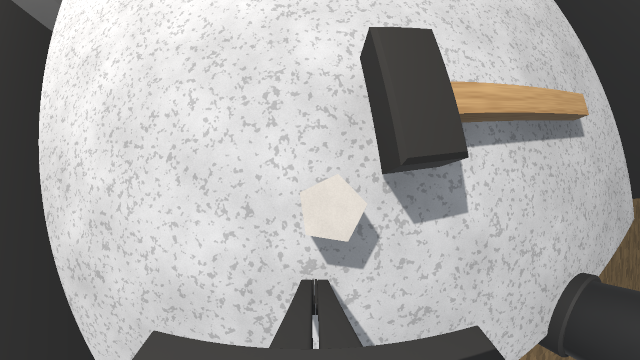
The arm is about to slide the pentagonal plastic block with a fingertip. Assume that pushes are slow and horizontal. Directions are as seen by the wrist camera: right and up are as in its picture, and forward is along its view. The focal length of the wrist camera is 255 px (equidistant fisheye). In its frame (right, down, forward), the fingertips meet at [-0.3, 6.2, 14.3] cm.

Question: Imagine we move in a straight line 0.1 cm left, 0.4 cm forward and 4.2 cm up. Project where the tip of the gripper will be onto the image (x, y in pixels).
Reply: [313, 214]

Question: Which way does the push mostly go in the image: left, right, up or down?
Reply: up

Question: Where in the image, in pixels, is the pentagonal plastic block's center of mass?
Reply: [330, 209]

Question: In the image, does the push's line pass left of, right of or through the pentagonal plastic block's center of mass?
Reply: Left of it

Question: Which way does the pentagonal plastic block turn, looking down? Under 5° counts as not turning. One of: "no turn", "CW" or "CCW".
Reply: CW

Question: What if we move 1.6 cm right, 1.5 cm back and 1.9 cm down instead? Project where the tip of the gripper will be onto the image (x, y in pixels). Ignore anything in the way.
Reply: [343, 323]

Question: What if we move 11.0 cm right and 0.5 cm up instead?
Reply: [478, 264]
